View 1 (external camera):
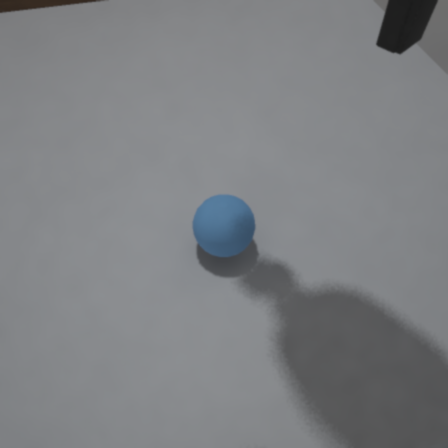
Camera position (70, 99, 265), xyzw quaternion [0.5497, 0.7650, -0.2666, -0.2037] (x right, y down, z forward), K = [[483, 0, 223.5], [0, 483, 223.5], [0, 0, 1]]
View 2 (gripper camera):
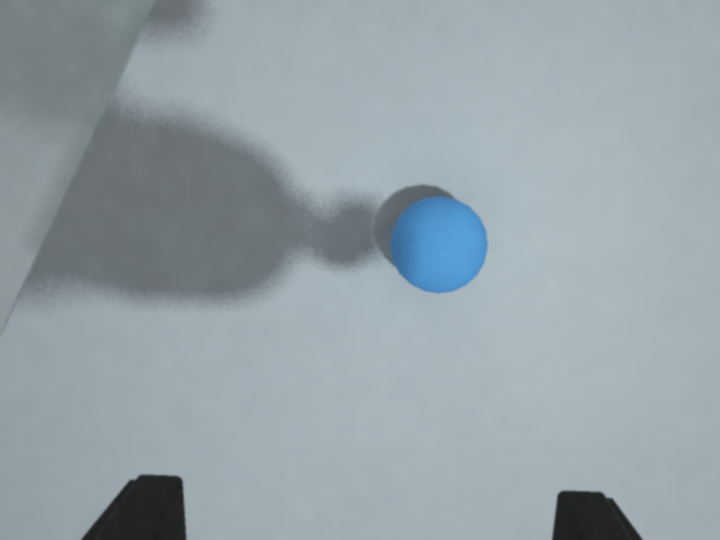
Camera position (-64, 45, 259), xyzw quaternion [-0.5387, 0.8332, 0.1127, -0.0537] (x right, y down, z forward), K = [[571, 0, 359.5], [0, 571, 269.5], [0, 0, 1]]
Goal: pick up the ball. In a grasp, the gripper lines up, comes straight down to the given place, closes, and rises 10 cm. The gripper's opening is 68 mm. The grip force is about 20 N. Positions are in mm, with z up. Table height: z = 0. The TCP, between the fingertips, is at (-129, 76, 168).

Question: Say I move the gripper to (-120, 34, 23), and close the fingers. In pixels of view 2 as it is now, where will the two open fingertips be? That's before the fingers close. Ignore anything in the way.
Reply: (375, 237) and (538, 242)

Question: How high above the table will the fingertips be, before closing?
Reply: 23 mm

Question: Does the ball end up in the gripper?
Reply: Yes
